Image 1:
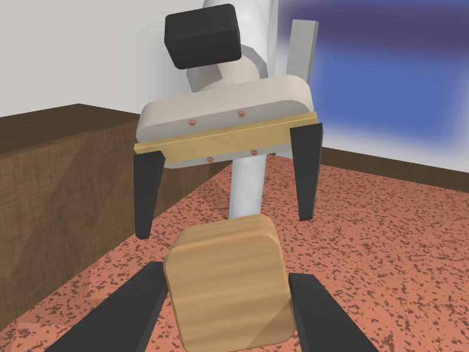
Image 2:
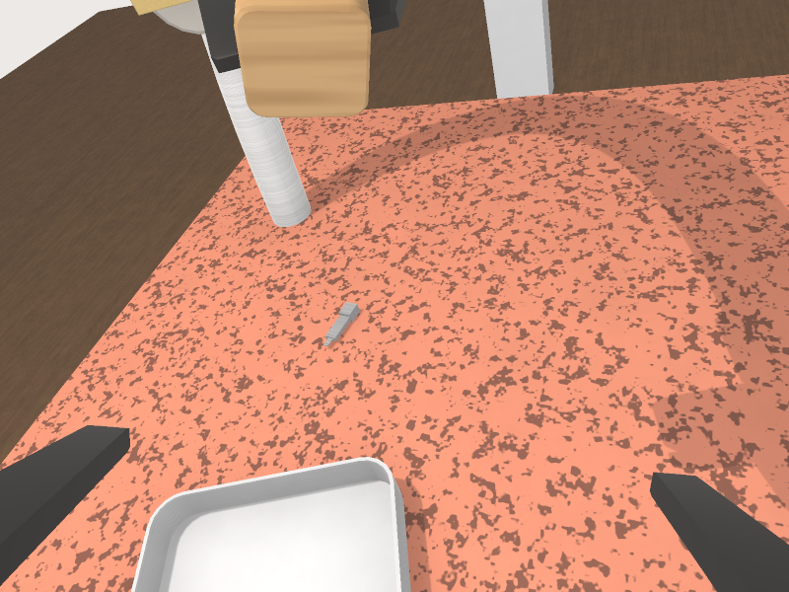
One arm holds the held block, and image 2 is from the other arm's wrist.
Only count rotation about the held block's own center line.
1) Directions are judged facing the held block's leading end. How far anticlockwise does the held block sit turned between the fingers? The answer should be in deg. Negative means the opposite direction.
-16

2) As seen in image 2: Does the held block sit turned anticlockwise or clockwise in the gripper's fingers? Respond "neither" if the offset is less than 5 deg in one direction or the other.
Clockwise

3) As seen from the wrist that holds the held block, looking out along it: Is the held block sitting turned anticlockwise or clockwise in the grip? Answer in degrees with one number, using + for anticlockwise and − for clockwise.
16

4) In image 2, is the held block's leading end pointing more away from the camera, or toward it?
Toward

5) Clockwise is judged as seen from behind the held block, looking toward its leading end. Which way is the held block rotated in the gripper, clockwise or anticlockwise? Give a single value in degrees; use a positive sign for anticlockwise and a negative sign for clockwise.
16
